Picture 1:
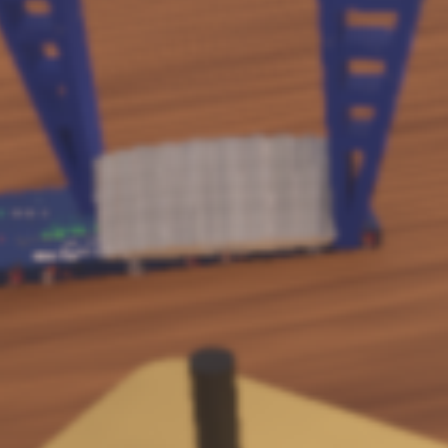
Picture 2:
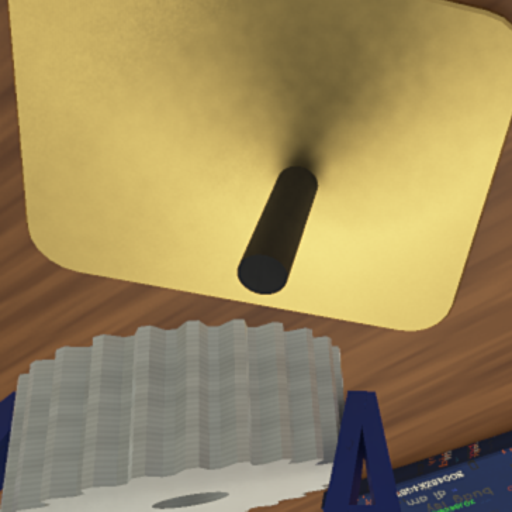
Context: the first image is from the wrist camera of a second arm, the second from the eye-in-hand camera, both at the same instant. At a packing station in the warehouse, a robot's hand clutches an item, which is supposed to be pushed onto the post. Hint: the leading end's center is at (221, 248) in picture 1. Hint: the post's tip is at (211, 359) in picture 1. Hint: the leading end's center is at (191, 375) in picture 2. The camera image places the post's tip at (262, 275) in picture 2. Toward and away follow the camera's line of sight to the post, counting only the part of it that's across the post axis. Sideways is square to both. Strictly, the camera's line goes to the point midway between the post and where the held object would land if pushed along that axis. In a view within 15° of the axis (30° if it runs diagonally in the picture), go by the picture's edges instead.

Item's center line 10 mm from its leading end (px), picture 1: (217, 195)
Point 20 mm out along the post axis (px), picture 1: (204, 273)
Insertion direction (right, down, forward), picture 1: [0.11, 0.90, 0.42]
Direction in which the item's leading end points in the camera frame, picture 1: [0.06, 0.99, -0.11]
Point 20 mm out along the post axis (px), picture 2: (233, 350)
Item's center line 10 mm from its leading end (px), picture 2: (191, 441)
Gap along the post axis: 27 mm
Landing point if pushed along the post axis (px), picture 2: (238, 269)
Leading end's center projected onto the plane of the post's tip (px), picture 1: (230, 366)

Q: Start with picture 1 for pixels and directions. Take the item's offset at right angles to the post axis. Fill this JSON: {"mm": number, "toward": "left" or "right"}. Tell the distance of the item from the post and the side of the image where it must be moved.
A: {"mm": 4, "toward": "left"}

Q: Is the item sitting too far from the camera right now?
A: No

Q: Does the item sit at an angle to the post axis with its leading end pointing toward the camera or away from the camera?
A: Toward
